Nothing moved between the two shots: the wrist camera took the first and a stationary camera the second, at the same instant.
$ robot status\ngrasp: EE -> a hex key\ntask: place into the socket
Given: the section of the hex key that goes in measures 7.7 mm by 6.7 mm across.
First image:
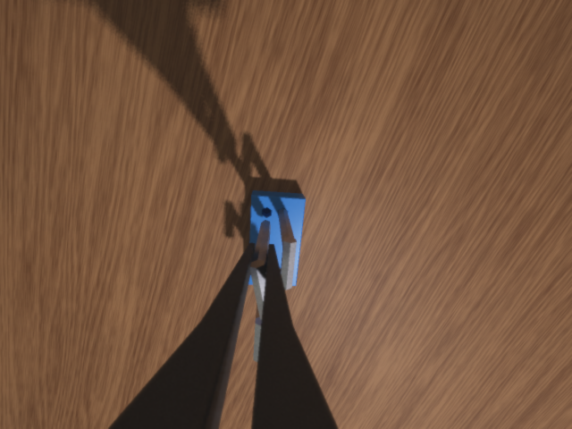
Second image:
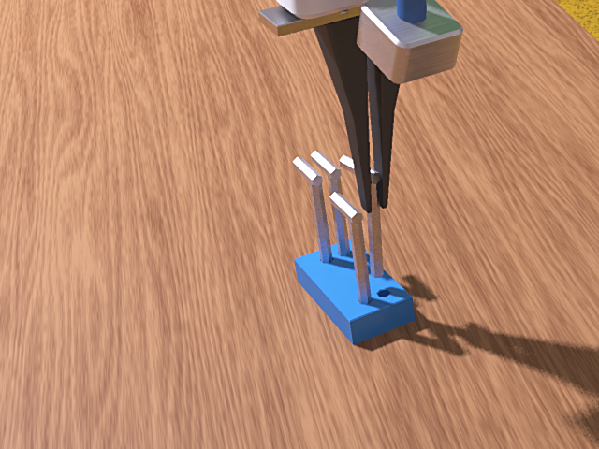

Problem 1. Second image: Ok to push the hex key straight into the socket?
Not yet. Swing the hex key's tail end 3 degrees left, pivoting on its leading end. Roll it 13 degrees clockwise, as seen from its tail end. Shift the hex key 2.6 mm right and 5.8 mm closer to the camera. Then slide it straight in.
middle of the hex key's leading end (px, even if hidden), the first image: (266, 224)
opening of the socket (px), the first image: (266, 212)
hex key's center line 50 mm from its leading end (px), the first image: (261, 253)
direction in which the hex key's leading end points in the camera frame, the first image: [-0.04, -0.27, 0.96]
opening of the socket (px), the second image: (383, 292)
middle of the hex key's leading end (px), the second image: (377, 275)
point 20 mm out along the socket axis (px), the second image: (380, 265)
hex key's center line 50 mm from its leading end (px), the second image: (372, 203)
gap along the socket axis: 9.3 mm
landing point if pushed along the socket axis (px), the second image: (378, 287)
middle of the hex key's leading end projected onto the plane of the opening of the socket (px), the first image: (266, 220)
